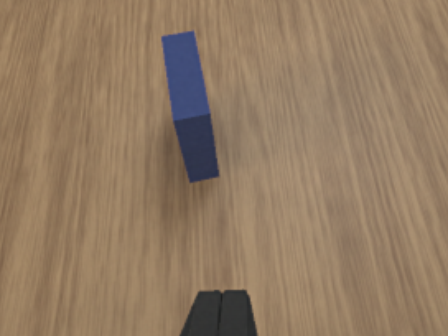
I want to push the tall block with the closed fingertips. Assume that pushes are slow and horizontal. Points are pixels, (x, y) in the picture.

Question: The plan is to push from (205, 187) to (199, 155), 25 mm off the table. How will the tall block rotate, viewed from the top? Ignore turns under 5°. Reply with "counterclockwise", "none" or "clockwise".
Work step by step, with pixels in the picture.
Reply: In the picture, it goes mostly up.
The center of mass is at (191, 110). Projected to the push's height, it's at (194, 124).
The push's line passes through the center of mass.
Pushing up, through the center of mass, slides it with almost no turn.
Answer: none
